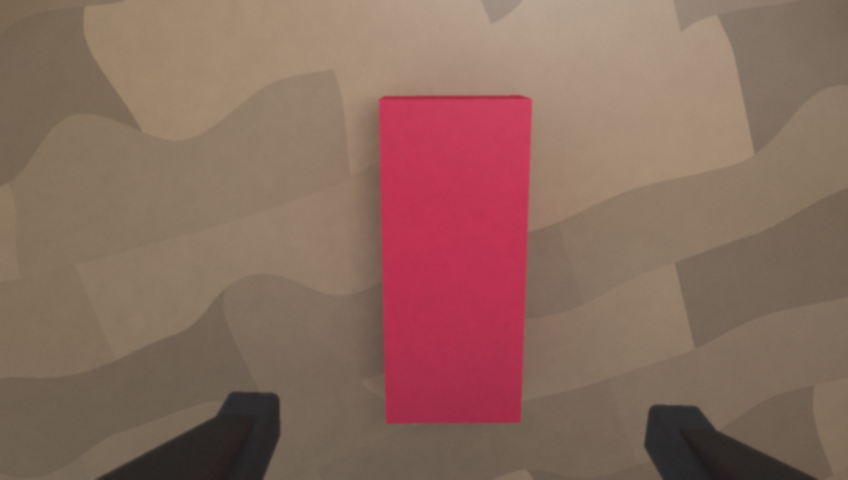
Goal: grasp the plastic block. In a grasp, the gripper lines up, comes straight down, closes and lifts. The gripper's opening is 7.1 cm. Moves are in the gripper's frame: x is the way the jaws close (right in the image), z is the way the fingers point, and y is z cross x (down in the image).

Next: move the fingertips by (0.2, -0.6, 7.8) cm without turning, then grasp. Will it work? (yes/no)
yes

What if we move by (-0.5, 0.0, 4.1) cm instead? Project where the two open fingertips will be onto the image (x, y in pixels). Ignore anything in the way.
(293, 333) and (573, 342)
